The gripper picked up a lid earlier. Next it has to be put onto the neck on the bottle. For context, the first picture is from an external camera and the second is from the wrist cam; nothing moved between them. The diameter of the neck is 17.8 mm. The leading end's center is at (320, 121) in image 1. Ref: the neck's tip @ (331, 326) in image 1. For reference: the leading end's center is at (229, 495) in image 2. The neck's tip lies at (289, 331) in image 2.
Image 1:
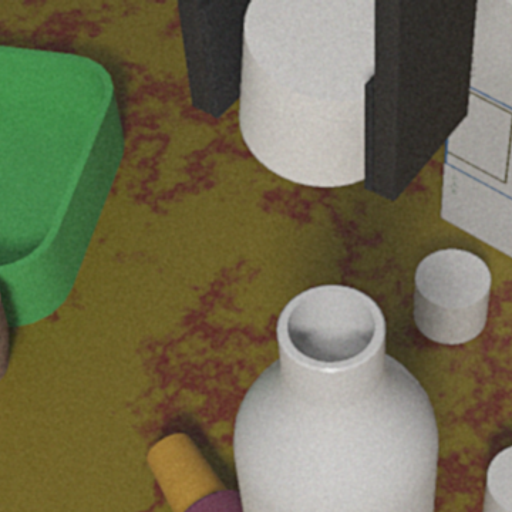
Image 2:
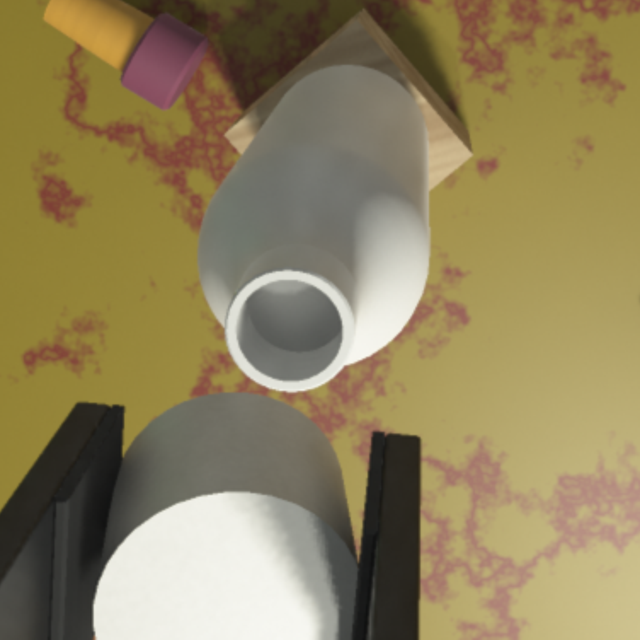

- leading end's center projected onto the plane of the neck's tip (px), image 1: (329, 322)
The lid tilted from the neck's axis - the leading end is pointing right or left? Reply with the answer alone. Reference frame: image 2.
left
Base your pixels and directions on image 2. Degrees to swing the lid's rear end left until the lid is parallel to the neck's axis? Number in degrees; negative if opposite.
10
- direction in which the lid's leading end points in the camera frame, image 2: [-0.13, -0.26, 0.96]
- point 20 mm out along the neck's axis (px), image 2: (270, 391)
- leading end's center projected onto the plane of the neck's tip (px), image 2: (285, 327)
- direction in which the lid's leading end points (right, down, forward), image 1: [-0.13, 0.48, 0.87]
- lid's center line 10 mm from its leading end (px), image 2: (230, 555)
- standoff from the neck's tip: 46.3 mm
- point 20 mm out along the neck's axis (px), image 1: (327, 248)
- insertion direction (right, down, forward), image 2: [0.03, -0.21, 0.98]
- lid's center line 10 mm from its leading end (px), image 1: (327, 73)
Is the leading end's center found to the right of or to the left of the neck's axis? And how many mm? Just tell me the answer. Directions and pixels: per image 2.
0.7 mm left
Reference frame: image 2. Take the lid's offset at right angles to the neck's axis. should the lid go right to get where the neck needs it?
yes
